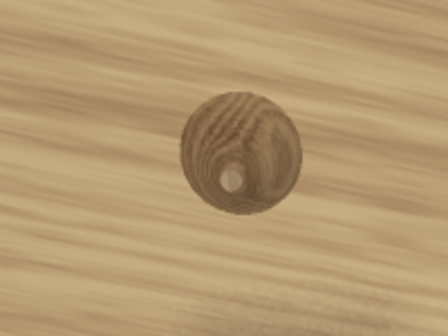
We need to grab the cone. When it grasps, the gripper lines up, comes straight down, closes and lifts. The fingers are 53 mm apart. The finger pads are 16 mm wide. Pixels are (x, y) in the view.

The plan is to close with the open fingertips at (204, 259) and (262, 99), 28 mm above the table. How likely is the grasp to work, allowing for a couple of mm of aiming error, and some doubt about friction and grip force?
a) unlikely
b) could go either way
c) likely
b
